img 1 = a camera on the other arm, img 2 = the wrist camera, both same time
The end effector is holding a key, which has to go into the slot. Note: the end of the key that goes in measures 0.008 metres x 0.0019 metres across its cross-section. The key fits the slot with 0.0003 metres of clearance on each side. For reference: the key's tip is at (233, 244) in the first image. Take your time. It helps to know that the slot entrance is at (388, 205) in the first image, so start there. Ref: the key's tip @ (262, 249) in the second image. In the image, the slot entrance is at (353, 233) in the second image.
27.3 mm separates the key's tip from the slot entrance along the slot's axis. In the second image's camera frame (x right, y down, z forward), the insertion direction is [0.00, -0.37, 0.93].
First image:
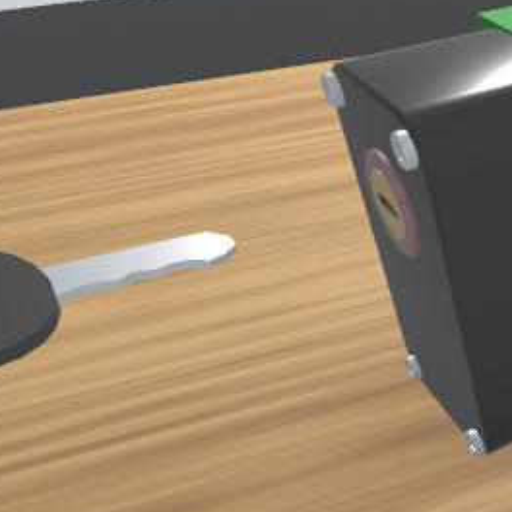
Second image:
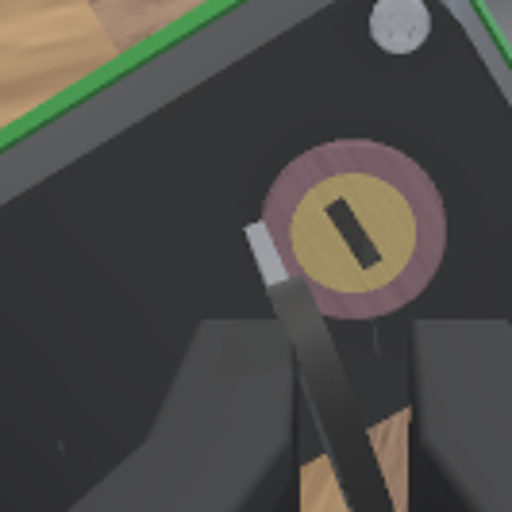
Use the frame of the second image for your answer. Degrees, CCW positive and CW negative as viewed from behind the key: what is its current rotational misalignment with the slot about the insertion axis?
-14°
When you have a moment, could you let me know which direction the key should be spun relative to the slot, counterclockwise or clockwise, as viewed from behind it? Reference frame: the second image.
Counterclockwise
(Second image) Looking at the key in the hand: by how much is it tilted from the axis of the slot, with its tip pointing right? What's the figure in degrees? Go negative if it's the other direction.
-11
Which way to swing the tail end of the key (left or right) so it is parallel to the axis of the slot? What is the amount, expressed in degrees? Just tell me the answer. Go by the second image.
left, 11°
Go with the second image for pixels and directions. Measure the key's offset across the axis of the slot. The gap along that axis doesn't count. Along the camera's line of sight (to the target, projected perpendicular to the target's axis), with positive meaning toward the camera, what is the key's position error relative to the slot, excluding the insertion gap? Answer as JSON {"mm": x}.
{"mm": 6.6}
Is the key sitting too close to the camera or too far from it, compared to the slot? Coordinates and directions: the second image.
Too close
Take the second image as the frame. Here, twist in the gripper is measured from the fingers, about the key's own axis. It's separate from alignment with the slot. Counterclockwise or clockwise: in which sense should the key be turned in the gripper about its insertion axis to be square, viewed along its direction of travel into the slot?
Clockwise
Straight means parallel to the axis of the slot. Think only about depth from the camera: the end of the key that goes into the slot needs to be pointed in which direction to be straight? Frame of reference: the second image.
Away from the camera
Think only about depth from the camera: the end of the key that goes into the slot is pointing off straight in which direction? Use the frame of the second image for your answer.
Toward the camera
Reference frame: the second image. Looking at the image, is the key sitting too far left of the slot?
Yes
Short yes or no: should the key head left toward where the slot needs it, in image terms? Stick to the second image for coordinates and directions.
No
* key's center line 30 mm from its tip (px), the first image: (47, 287)
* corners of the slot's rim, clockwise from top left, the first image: (377, 191), (395, 208), (398, 220), (381, 203)
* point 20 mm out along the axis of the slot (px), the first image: (283, 237)
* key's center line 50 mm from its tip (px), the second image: (361, 480)
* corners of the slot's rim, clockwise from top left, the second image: (323, 207), (342, 196), (383, 259), (363, 270)
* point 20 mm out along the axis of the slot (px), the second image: (353, 293)
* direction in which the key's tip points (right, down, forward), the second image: [-0.19, -0.40, 0.89]
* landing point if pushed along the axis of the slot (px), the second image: (272, 171)
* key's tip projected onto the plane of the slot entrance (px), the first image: (372, 202)
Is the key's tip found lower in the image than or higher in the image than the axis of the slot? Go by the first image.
higher
